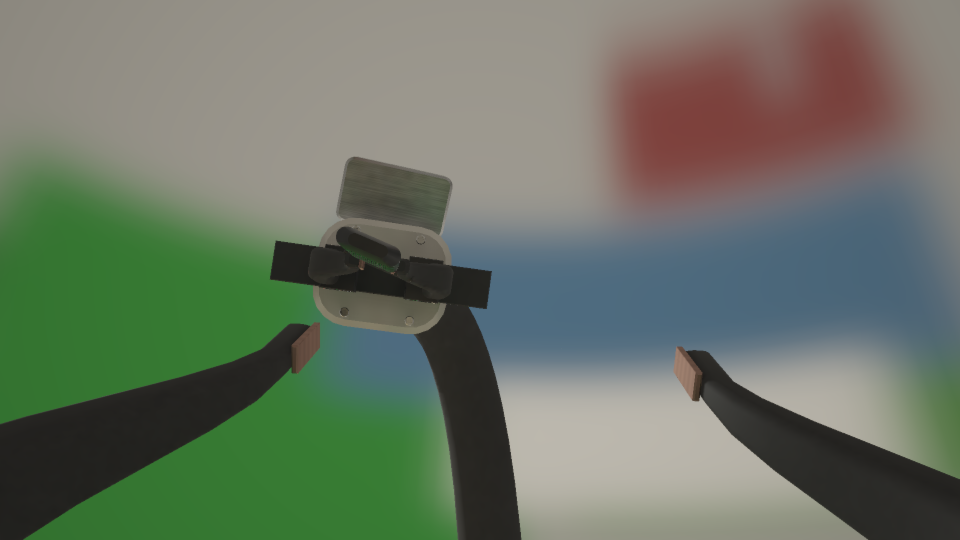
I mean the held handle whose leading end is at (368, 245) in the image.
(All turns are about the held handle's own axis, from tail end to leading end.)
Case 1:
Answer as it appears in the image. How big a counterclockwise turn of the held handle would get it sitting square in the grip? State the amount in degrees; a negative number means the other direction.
16
